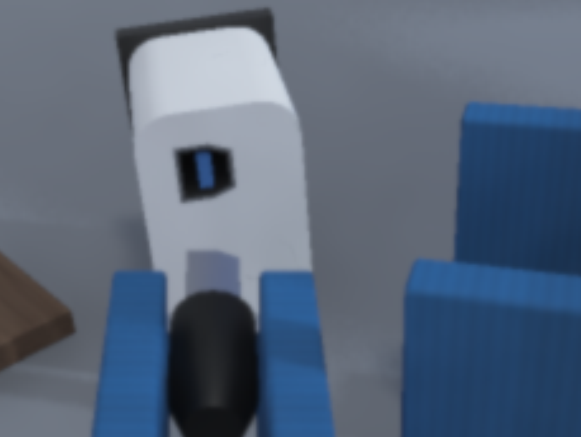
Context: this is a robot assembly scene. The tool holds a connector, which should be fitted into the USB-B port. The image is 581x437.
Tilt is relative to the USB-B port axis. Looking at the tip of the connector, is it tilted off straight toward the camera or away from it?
Toward
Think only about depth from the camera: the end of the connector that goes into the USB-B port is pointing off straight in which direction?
Toward the camera
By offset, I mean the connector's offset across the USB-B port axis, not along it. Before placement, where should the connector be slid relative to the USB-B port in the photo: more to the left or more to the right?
It should be slid more to the right.
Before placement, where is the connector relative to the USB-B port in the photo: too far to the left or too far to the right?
It's too far to the left.
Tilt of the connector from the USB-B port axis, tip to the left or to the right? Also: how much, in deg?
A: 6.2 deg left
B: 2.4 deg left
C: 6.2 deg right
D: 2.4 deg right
C
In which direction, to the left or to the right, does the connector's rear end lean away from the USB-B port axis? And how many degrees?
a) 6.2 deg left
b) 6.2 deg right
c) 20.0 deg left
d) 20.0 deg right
a
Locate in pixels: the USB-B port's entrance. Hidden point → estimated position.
(205,172)
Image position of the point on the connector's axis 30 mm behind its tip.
(213,428)
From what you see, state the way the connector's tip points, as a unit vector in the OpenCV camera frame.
[0.00, -0.56, 0.83]
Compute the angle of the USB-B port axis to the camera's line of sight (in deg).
27.9 deg
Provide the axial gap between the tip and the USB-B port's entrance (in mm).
29.0 mm
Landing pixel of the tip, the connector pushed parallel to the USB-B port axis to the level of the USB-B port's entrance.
(195,176)
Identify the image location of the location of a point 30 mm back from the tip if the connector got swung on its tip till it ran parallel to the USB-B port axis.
(238,415)
